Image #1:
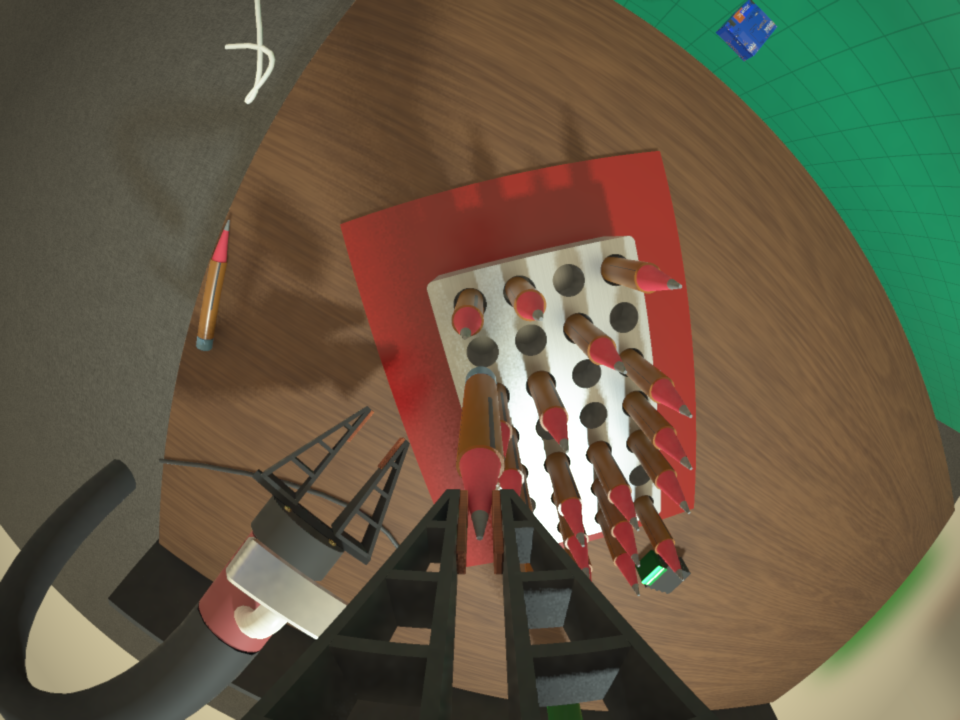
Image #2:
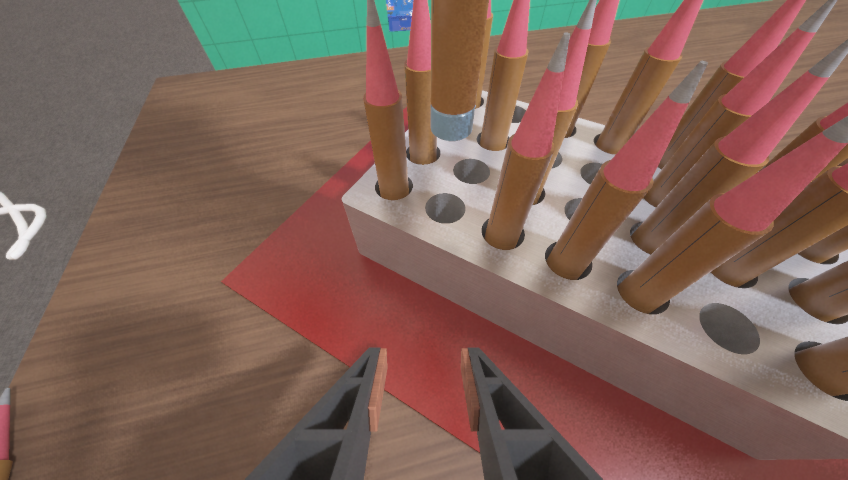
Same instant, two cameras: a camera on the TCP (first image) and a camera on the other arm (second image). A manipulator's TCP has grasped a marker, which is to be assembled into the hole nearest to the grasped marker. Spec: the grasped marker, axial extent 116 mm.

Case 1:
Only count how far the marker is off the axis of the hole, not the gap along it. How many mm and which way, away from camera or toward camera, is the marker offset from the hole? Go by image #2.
2.1 mm toward the camera.

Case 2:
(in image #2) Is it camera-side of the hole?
Yes.

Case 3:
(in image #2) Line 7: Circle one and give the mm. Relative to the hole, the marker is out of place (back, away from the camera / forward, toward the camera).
Forward, toward the camera, 2.1 mm
